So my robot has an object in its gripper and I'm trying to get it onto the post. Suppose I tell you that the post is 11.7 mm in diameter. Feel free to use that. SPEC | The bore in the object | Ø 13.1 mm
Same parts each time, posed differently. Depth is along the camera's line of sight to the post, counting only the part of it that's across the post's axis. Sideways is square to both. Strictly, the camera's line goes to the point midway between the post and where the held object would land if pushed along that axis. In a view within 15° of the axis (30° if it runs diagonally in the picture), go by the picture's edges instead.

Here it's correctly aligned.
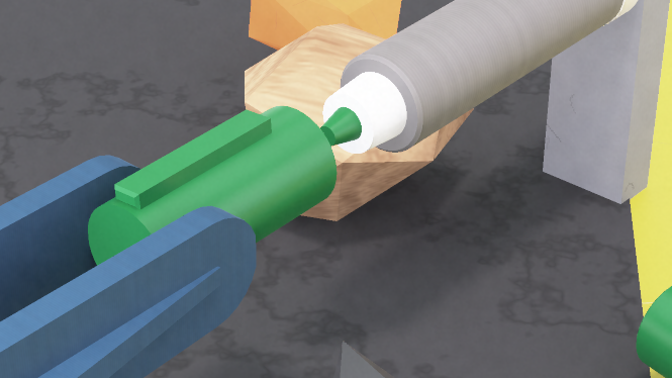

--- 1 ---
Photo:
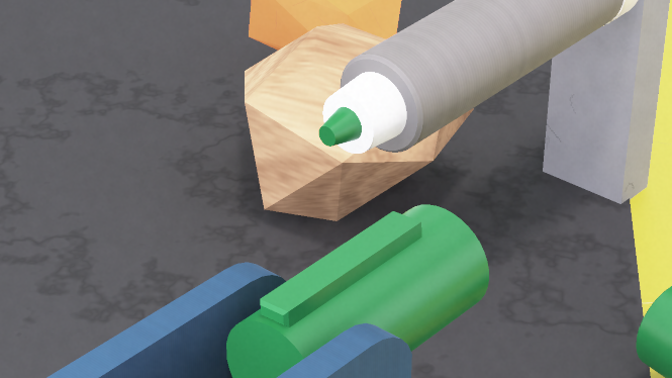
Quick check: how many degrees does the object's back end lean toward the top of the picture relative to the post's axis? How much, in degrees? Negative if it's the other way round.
0
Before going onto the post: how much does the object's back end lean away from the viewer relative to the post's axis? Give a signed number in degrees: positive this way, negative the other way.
0
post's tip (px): [326, 136]
